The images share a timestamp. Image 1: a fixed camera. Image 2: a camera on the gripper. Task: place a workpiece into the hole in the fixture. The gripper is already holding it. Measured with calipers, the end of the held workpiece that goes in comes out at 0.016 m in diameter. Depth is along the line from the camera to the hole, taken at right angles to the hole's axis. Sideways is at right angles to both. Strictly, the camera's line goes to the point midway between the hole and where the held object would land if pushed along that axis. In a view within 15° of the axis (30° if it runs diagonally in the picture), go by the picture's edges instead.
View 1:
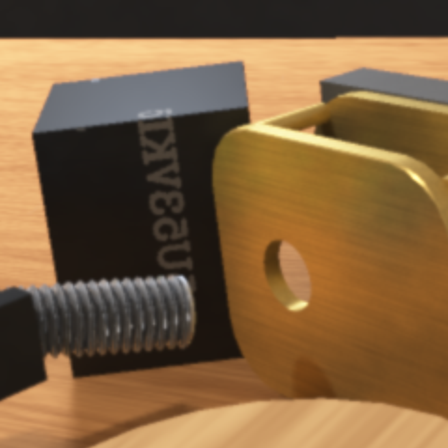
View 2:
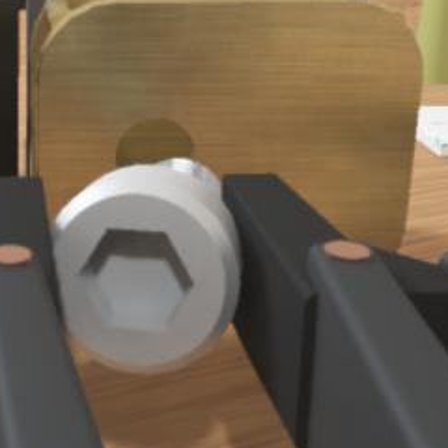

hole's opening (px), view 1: (286, 275)
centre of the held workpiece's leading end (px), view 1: (183, 311)
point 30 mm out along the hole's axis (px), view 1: (179, 317)
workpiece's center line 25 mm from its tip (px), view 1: (70, 319)
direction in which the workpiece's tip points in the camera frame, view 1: [0.93, -0.05, 0.36]
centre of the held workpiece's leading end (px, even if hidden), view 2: (180, 200)
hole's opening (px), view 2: (155, 156)
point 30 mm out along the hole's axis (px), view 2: (181, 207)
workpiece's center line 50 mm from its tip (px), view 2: (145, 262)
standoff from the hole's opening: 28.6 mm
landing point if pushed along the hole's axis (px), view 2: (155, 152)
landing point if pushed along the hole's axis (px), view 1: (286, 271)
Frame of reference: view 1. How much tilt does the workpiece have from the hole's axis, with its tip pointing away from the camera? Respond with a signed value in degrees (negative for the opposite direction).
-10
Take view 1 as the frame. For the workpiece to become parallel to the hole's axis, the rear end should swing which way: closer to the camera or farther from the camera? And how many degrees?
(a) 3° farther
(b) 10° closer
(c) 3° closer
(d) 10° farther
b
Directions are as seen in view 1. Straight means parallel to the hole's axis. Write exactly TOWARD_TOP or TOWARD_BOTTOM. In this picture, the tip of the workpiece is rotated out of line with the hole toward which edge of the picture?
TOWARD_BOTTOM
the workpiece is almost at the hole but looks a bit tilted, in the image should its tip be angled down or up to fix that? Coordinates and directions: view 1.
its tip should be angled up.
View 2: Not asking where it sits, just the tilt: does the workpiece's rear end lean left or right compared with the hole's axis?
left
